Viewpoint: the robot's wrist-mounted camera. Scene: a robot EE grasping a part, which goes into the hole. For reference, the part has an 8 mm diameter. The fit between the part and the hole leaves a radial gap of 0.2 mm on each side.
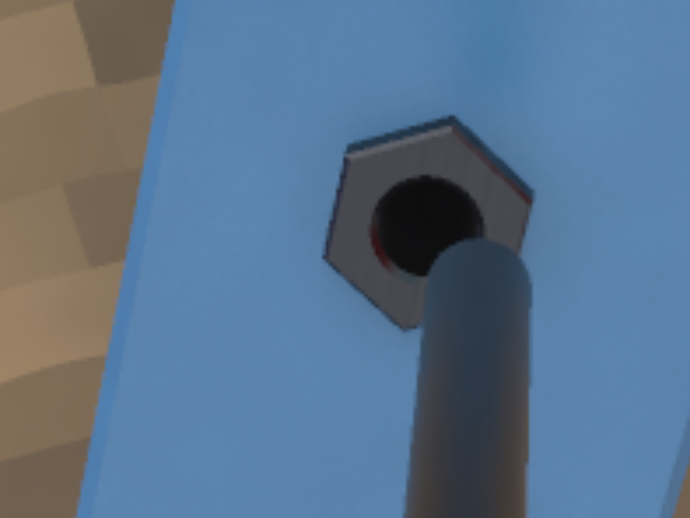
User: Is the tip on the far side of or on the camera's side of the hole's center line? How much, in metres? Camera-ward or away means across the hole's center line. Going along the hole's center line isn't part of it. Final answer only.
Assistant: Camera's side, 0.0049 m
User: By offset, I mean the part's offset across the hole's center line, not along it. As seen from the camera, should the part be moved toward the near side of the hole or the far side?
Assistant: far
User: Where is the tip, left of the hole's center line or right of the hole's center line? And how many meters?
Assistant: Right, 0.0045 m
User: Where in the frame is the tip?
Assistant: (479, 289)
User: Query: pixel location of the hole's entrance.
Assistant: (427, 231)
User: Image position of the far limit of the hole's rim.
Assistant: (423, 279)
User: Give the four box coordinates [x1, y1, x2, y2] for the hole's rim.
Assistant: [377, 183, 476, 279]
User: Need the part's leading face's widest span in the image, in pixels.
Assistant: 106 px
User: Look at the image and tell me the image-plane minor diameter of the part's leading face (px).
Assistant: 100 px
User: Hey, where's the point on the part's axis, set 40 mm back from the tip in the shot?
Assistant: (466, 504)
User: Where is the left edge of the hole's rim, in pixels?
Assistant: (377, 227)
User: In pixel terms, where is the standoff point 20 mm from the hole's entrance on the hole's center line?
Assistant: (418, 318)
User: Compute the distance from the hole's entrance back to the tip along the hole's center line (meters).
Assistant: 0.0259 m
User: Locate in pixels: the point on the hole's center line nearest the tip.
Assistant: (415, 345)
